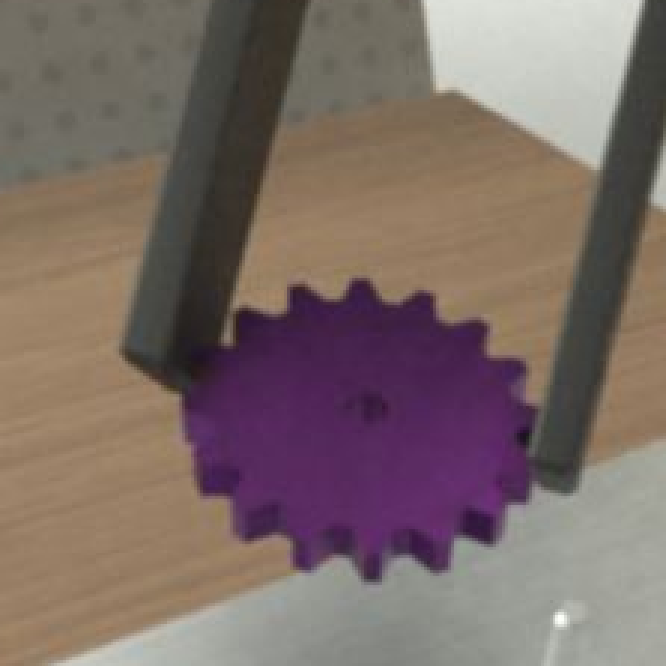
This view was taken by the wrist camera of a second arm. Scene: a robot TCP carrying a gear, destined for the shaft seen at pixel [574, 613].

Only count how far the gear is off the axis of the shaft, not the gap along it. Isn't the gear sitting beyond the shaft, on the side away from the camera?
Yes

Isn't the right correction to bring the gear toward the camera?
Yes

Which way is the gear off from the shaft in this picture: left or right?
left

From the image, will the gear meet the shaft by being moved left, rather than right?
No

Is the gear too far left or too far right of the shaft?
left
